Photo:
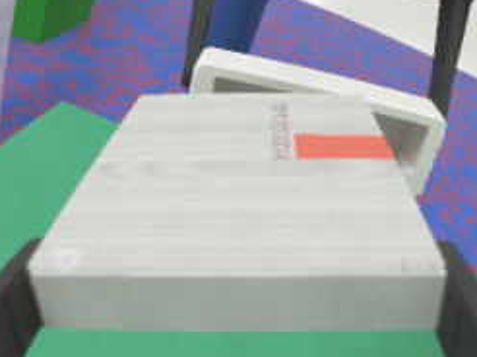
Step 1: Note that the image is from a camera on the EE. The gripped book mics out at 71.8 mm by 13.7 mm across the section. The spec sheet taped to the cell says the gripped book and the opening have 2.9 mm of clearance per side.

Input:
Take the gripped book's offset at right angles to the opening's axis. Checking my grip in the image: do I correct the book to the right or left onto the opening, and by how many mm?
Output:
Right, 22.3 mm
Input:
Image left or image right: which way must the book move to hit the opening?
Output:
Image right
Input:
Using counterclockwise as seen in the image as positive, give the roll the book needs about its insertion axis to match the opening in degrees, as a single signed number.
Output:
-13
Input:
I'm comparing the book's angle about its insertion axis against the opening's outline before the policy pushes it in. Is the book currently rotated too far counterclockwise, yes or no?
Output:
Yes.
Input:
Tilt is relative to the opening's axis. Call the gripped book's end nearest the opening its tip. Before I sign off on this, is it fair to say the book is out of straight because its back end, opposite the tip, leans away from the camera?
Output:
No
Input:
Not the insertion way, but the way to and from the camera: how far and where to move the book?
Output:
10.0 mm farther from the camera
